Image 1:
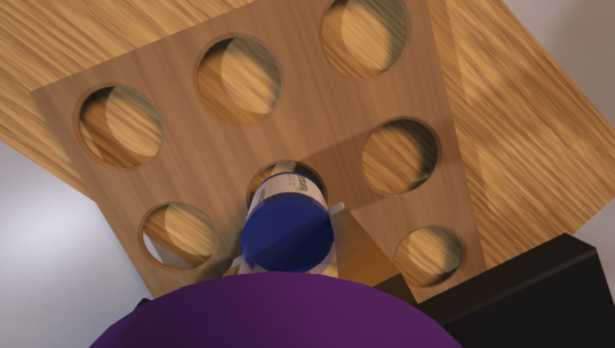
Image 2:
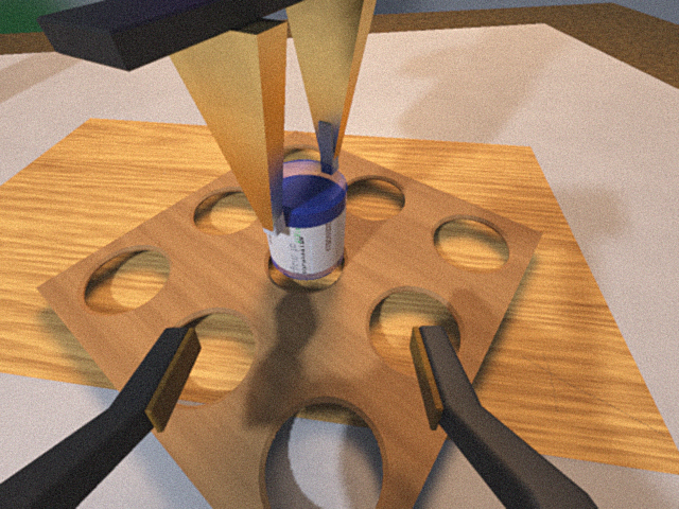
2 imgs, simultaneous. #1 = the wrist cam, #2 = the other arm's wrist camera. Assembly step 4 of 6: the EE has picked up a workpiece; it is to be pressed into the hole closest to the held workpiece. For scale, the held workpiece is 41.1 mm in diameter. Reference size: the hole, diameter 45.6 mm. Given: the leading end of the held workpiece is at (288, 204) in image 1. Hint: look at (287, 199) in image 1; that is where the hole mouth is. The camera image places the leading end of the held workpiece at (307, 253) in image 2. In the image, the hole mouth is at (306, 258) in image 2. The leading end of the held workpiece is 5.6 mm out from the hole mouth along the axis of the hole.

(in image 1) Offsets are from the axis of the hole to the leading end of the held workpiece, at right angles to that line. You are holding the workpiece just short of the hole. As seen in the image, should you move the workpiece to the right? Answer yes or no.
No

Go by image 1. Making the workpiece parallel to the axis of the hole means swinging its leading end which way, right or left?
Right

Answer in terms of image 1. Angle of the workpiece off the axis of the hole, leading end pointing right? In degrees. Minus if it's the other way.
-2
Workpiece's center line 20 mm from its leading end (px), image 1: (288, 218)
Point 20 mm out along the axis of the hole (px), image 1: (286, 212)
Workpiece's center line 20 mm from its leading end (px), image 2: (306, 228)
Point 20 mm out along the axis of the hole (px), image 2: (303, 235)
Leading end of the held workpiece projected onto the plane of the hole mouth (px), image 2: (308, 259)
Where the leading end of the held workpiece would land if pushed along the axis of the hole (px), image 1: (288, 201)

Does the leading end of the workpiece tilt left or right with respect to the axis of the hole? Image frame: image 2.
Left

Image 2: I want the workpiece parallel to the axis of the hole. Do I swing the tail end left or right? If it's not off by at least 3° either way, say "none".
none

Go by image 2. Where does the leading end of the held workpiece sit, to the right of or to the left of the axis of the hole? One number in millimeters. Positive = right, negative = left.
1.3

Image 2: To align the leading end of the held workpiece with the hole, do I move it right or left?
Left
